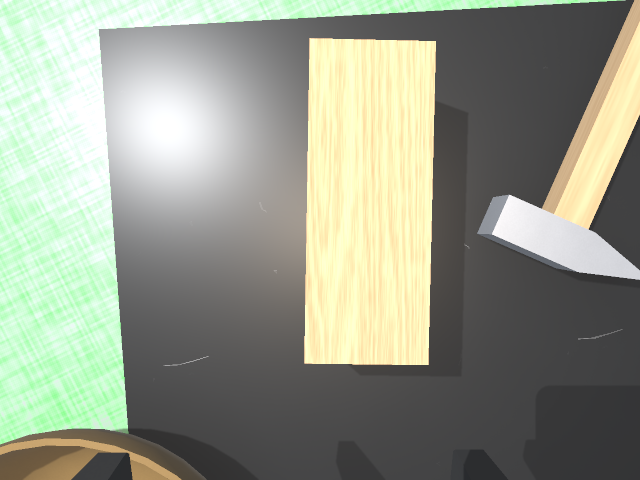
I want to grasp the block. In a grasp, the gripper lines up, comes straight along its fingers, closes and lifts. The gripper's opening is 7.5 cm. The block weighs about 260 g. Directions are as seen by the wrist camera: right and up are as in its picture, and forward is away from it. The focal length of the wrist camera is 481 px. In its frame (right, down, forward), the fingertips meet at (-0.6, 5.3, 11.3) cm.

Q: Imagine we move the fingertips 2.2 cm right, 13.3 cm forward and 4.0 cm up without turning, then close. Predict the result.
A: It's held firmly, and lifts cleanly.

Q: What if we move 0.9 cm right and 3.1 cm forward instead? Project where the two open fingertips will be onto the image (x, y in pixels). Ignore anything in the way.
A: (201, 417) and (451, 415)

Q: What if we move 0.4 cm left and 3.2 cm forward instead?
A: (161, 416) and (410, 415)

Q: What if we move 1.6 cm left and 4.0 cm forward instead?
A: (130, 407) and (367, 405)
